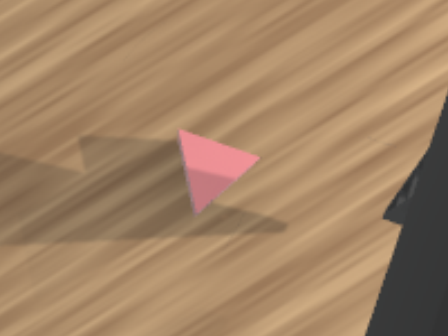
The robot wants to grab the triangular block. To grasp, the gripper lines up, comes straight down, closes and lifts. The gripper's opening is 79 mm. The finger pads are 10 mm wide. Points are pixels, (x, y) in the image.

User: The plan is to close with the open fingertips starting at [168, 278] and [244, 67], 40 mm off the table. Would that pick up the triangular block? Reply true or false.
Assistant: false
